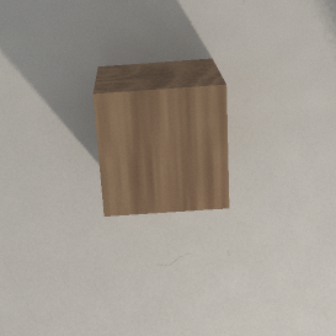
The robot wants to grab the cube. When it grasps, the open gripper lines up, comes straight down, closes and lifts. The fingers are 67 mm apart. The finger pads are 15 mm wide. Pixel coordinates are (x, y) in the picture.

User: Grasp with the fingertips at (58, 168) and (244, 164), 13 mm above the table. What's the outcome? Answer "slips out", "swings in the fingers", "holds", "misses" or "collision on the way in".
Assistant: holds
